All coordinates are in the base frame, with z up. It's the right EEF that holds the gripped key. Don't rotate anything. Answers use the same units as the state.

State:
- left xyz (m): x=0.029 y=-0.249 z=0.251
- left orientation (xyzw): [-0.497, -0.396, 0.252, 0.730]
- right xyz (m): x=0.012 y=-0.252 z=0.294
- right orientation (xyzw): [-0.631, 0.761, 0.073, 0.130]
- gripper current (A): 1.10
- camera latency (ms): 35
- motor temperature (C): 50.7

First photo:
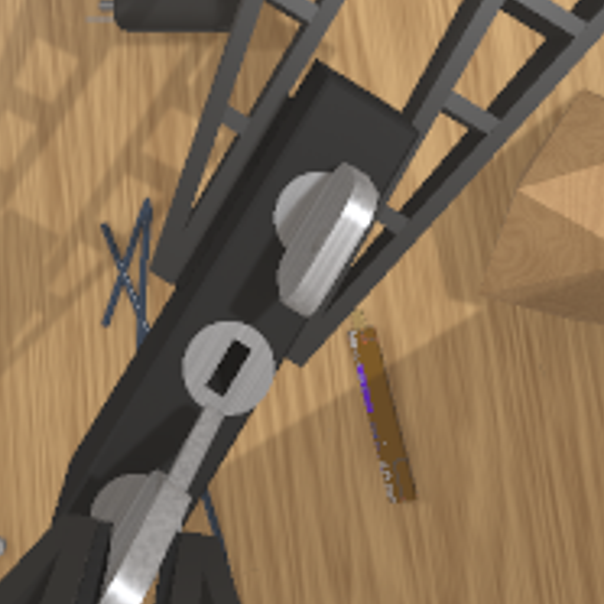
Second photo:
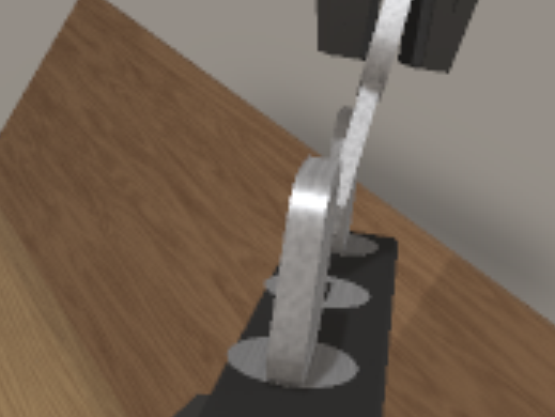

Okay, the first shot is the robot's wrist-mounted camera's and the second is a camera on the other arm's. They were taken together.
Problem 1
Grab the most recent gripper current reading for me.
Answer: 1.10 A
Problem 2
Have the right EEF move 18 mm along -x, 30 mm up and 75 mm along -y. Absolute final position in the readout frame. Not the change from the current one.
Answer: x=-0.006 y=-0.327 z=0.324
